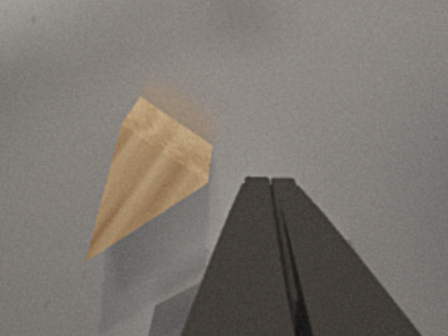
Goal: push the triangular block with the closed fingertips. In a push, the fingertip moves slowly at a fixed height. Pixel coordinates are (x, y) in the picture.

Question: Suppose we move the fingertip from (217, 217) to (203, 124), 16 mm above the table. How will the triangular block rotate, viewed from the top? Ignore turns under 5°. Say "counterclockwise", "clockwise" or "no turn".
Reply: counterclockwise
